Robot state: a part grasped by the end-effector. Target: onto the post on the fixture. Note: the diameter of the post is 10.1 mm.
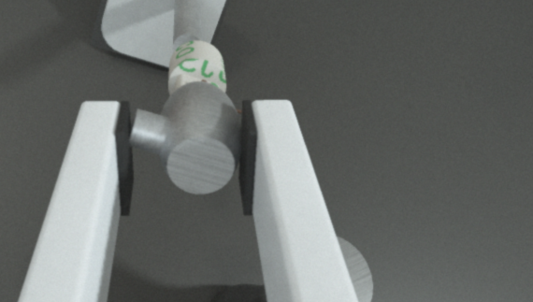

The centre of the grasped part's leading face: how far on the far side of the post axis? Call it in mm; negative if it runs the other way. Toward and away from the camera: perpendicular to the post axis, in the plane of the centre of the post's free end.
-0.1

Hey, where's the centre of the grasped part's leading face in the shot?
(196, 66)

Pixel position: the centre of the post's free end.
(187, 48)

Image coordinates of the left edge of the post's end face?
(172, 48)

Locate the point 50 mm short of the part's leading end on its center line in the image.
(199, 144)

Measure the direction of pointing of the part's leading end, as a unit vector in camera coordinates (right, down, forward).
[0.02, -0.52, 0.85]

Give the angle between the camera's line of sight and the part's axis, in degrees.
23°

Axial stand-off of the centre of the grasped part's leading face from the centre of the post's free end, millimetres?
15.9 mm

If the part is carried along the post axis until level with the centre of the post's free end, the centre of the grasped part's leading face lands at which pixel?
(195, 47)
